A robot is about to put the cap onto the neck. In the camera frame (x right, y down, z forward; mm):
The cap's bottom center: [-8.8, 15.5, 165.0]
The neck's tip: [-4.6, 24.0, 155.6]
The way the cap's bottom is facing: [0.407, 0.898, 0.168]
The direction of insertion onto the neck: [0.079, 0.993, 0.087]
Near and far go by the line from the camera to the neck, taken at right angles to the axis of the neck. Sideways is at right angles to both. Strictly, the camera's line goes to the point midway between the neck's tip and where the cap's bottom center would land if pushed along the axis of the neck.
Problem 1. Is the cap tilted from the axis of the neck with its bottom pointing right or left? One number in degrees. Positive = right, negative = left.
19.8
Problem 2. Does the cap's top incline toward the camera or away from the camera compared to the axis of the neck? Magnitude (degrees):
4.2° toward
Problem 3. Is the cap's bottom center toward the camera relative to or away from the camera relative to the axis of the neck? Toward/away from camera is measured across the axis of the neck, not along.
Away
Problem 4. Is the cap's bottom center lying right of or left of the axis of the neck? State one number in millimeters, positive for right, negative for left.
-3.0
